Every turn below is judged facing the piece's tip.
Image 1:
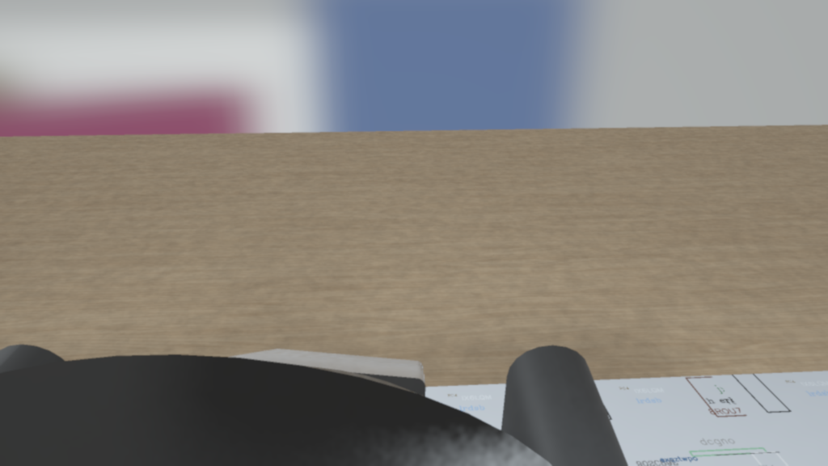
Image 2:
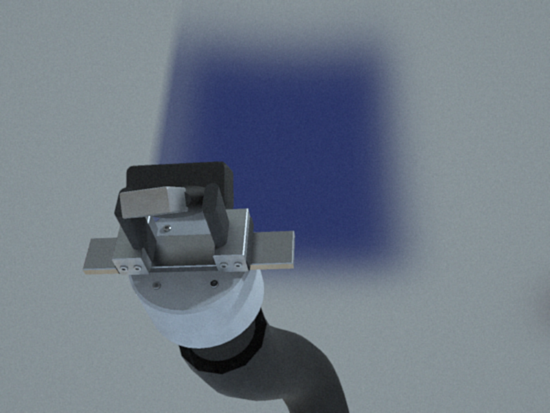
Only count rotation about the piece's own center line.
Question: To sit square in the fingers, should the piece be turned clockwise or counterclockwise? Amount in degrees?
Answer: Clockwise, 5°
